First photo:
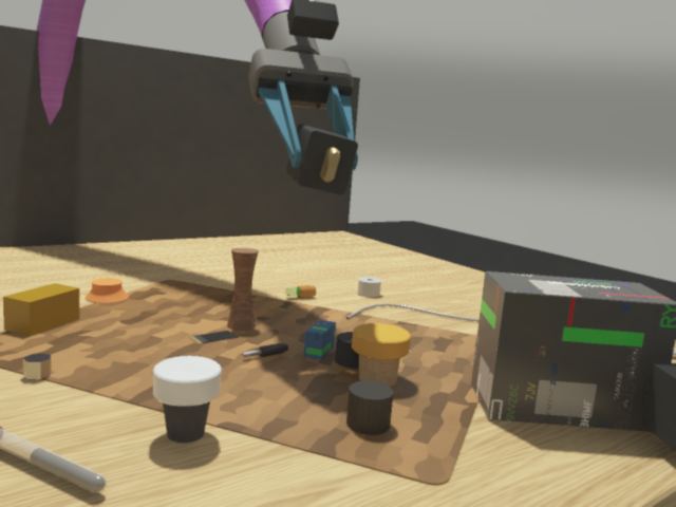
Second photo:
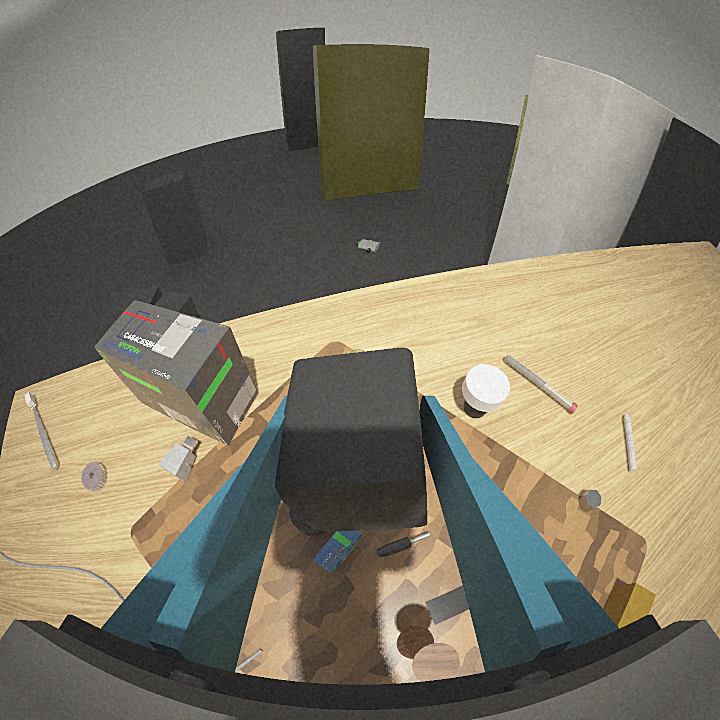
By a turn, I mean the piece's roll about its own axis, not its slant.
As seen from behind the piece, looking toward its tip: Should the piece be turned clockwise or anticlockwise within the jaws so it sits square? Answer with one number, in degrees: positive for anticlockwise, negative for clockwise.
-10.4
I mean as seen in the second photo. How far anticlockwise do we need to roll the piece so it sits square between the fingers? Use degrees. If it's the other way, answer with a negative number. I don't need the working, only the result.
-10.4
